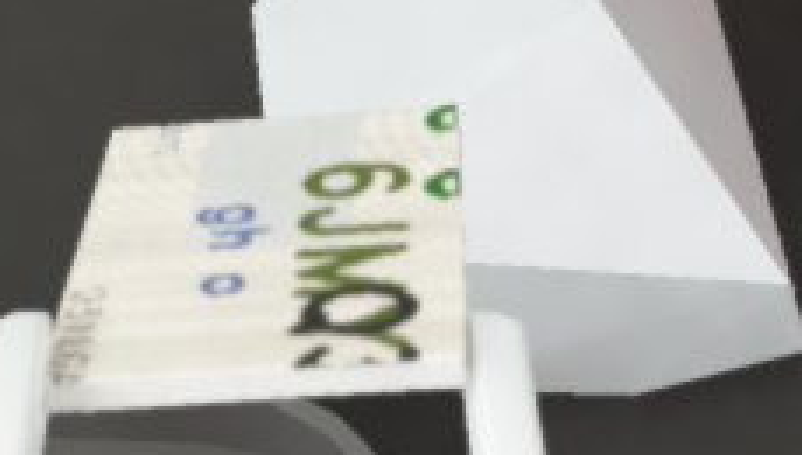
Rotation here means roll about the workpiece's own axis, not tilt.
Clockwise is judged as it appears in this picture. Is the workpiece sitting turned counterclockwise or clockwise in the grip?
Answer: Counterclockwise
